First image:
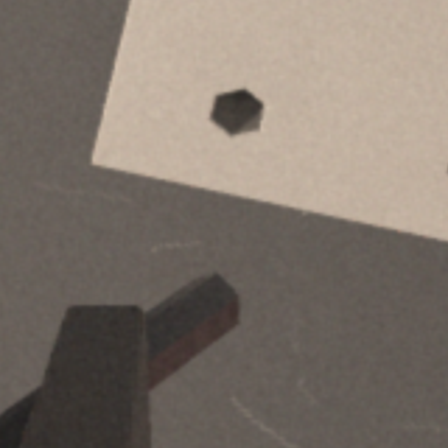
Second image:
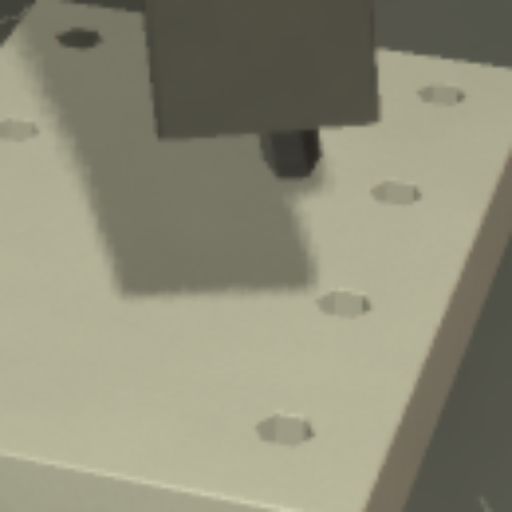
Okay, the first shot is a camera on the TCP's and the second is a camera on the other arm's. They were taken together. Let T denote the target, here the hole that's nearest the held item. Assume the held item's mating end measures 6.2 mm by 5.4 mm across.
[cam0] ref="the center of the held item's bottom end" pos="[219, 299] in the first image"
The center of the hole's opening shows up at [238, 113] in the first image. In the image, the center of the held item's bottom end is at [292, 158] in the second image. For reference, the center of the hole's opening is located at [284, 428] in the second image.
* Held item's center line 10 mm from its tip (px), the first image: [153, 347]
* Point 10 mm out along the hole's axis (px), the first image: [231, 164]
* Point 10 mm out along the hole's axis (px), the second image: [289, 351]
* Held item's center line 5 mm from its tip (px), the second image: [288, 134]
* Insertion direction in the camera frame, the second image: [0.01, 0.88, 0.47]
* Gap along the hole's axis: 33.5 mm
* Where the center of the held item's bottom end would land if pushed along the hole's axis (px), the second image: [276, 424]
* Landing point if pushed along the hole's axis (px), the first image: [245, 106]
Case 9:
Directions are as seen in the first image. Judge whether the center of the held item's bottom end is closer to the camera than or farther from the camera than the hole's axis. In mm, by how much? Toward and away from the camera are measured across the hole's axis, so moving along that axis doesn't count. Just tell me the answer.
1.1 mm closer
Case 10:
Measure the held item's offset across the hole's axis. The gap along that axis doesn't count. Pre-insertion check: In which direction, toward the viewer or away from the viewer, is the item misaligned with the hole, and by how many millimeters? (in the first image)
Toward the viewer, 1.1 mm
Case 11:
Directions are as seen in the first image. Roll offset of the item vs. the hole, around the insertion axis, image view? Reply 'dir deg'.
ccw 16
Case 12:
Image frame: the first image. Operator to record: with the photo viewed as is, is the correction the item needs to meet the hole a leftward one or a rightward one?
Leftward
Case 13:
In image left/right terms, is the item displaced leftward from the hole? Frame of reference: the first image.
No
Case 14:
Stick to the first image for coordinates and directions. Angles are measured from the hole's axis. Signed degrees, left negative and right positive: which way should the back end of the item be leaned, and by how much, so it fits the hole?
+33°
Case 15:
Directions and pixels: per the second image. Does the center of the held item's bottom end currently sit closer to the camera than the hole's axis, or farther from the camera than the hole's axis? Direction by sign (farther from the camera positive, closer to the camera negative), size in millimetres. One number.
+0.7
